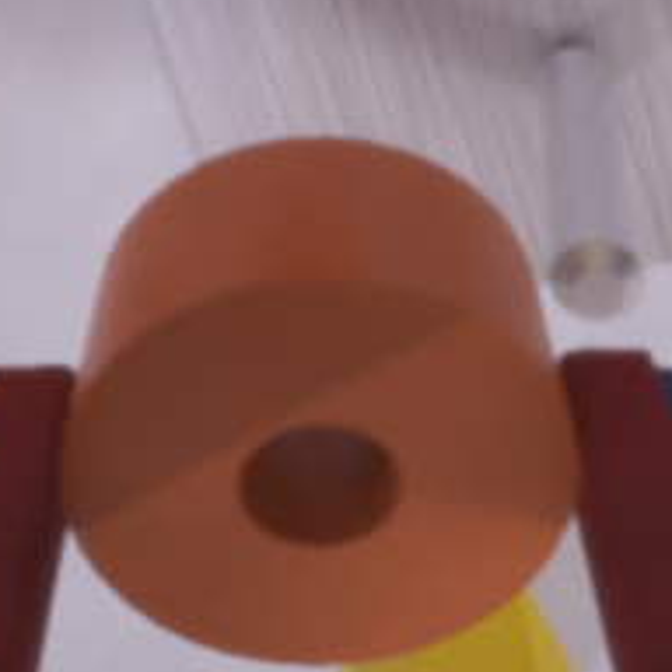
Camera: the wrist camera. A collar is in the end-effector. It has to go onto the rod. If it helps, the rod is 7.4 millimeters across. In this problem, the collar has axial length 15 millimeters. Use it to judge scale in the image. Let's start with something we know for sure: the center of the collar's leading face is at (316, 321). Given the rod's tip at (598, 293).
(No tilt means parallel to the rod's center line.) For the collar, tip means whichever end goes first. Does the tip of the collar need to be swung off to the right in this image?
Yes.

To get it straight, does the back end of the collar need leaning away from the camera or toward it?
Toward the camera

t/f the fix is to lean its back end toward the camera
true

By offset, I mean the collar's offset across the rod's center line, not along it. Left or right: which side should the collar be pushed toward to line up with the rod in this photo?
right

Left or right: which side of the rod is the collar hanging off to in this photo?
left

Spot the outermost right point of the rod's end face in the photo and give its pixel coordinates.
(625, 296)

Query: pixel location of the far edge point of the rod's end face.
(596, 316)

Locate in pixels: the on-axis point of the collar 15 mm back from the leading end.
(319, 487)

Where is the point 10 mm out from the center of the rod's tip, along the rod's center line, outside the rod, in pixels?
(607, 379)

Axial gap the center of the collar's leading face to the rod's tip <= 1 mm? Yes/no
no

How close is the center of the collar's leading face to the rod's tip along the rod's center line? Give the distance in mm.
7 mm

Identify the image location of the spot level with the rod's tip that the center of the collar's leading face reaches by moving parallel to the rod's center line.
(329, 268)
